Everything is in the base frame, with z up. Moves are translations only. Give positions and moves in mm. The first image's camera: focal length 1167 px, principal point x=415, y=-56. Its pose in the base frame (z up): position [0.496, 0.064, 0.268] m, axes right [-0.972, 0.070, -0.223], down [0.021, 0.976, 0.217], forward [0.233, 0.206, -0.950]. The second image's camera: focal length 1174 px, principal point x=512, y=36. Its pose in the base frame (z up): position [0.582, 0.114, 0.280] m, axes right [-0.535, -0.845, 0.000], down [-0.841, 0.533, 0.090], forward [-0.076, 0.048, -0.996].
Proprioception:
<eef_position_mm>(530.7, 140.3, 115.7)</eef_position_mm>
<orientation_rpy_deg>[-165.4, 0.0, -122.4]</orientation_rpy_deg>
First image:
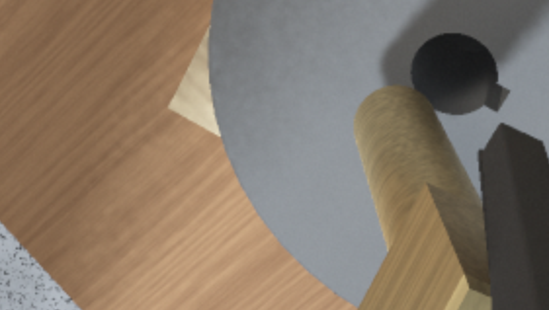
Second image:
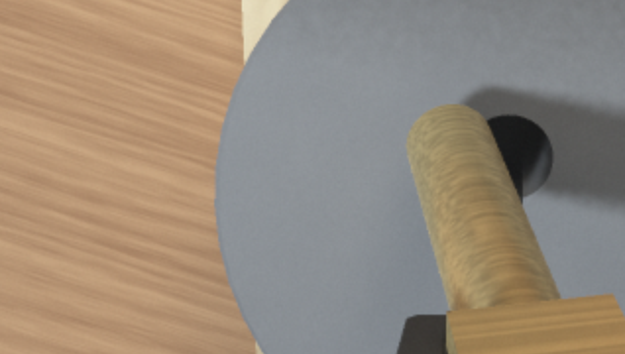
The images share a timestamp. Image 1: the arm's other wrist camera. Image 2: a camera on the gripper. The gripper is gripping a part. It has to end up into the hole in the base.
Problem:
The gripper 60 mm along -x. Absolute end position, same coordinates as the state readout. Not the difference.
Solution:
(470.7, 140.3, 115.7)
